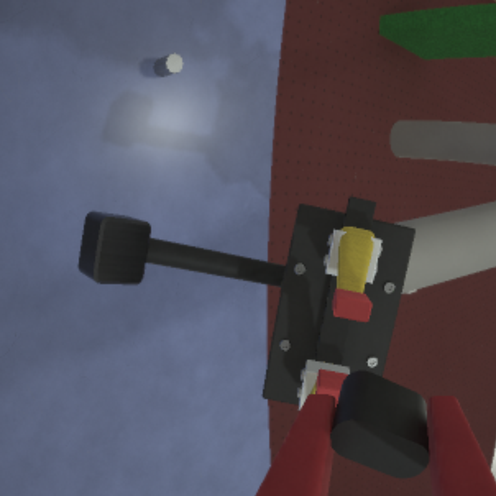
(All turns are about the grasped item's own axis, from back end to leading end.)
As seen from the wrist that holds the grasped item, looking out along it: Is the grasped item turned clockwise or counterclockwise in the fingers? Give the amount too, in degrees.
Clockwise, 26 deg

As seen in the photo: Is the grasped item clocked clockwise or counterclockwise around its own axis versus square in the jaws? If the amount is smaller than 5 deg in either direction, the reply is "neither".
Clockwise

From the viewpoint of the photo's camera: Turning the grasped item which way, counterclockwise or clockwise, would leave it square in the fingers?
Counterclockwise

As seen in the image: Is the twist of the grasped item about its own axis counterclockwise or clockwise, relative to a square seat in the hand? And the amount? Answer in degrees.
Clockwise, 26 deg
